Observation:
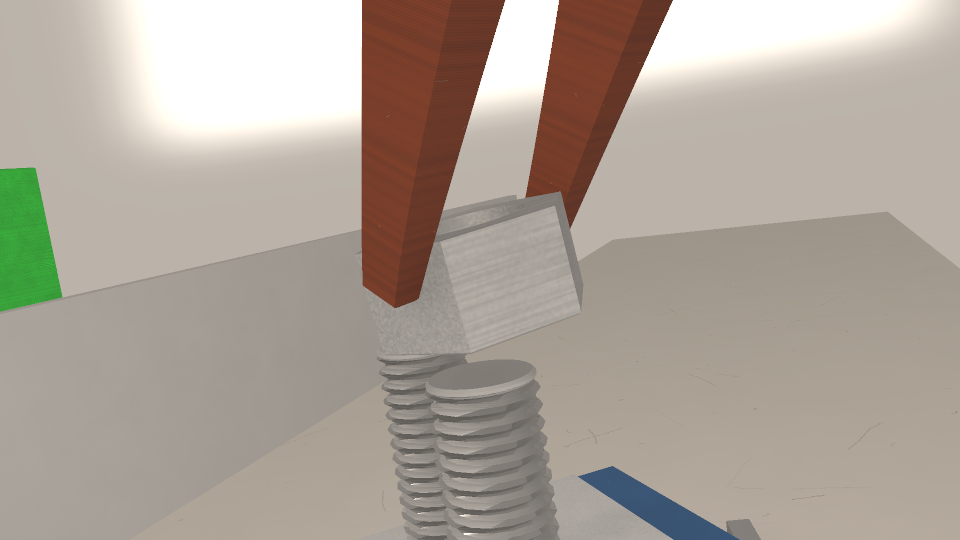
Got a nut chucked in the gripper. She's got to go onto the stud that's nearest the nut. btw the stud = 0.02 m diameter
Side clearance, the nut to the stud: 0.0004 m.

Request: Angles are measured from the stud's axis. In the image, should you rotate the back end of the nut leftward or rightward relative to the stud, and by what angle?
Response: Rightward, 7°

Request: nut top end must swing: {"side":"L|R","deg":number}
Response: {"side":"R","deg":7}

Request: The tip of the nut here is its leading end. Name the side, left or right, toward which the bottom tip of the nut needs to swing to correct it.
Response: left

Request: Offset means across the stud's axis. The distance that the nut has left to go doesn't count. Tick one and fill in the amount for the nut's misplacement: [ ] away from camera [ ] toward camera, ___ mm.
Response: Toward camera, 2.4 mm

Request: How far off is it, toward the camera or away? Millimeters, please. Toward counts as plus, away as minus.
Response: +2.4 mm

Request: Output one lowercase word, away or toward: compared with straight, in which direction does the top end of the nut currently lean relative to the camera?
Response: toward

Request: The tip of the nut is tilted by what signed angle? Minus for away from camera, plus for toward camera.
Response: -3°

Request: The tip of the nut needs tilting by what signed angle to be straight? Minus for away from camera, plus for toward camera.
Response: +3°

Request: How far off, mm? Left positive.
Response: -2.7 mm
